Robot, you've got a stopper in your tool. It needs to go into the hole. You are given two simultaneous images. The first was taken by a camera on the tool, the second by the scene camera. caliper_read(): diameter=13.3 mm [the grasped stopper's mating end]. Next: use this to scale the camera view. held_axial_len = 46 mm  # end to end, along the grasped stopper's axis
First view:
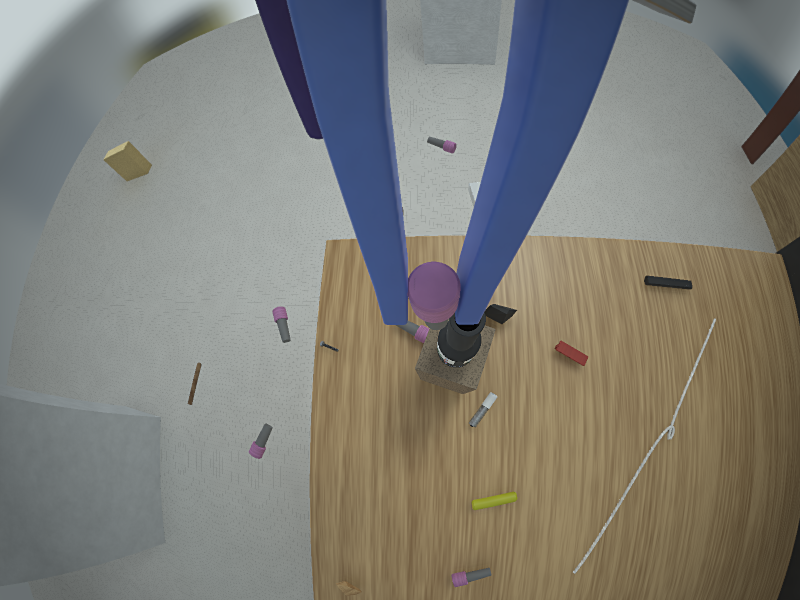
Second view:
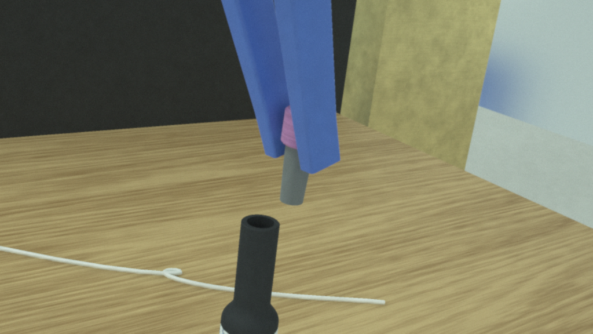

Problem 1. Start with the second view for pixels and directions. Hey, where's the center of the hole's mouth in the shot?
x=260, y=222
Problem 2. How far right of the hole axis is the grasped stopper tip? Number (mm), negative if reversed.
13.8
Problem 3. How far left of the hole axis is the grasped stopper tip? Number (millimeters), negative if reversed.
-13.8
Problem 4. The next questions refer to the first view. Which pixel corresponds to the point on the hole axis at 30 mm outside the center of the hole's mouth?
x=474, y=300
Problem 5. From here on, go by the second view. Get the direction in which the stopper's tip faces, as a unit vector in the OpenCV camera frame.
[-0.15, 0.93, 0.35]
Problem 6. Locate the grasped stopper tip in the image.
x=291, y=200
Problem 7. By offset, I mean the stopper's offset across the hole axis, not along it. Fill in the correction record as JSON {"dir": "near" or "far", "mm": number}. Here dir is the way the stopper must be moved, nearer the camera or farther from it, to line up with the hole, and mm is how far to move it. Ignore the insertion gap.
{"dir": "far", "mm": 10.8}
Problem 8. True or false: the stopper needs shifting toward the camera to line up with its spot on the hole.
False
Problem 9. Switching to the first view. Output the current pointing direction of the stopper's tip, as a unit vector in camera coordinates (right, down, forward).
[0.12, 0.31, 0.94]
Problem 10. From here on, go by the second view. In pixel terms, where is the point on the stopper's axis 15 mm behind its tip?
x=295, y=171
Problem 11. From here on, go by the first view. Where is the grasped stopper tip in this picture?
x=436, y=318
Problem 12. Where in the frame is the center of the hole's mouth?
x=467, y=318
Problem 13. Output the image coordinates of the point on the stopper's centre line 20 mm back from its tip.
x=435, y=306
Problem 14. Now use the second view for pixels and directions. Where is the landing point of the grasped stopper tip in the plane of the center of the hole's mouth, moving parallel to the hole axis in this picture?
x=287, y=234
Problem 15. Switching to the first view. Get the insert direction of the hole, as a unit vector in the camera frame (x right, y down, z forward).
[0.09, 0.33, 0.94]
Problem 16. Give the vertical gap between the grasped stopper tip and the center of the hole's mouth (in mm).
18.1
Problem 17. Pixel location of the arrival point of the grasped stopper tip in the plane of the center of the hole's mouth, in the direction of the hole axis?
x=436, y=327
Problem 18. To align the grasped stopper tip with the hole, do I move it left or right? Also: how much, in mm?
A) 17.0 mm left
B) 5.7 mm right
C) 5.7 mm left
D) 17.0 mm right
D
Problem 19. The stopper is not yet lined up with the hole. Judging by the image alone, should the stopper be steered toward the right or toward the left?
Toward the right
